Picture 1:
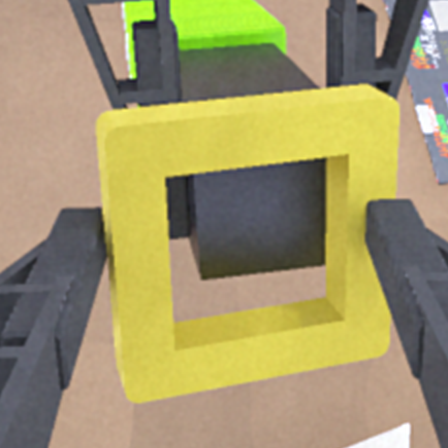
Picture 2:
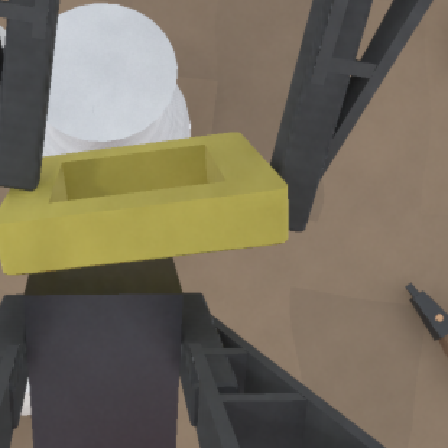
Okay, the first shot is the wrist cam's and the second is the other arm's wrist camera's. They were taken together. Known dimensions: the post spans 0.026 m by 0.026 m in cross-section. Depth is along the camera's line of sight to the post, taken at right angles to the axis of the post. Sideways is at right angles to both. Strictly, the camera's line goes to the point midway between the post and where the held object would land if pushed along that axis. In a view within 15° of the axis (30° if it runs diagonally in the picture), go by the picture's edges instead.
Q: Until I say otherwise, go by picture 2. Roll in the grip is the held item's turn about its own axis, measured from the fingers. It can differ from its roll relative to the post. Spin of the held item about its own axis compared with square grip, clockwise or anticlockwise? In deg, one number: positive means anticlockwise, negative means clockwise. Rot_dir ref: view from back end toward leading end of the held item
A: 0
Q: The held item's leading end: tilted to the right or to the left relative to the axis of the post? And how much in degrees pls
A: 7° right
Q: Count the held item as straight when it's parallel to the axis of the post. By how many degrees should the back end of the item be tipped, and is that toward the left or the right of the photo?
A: 7°, toward the right.
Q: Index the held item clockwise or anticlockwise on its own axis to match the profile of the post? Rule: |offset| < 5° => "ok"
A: ok
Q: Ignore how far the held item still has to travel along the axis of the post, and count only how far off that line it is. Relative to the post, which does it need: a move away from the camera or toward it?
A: toward
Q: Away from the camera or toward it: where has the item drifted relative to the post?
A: Away from it
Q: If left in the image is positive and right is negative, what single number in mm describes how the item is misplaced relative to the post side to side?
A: -6.5 mm
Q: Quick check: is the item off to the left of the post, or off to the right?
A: It's off to the right.
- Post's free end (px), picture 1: [274, 200]
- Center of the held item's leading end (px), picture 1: [244, 232]
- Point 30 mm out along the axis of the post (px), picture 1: [320, 282]
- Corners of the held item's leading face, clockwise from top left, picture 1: [94, 111], [375, 82], [367, 330], [117, 376]
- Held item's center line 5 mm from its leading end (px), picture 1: [254, 244]
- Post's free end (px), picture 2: [102, 265]
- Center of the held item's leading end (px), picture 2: [139, 216]
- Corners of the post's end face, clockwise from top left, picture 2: [37, 242], [168, 240], [183, 293], [23, 295]
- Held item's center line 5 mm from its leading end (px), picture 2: [136, 189]
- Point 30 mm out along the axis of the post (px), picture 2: [101, 92]
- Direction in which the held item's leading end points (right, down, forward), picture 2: [0.13, 0.90, 0.42]
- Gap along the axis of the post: 8.7 mm
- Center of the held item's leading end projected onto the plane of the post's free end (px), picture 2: [139, 262]
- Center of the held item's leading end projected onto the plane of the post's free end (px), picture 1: [235, 211]
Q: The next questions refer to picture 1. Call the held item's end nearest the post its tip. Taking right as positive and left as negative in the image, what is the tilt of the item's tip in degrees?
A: -7°
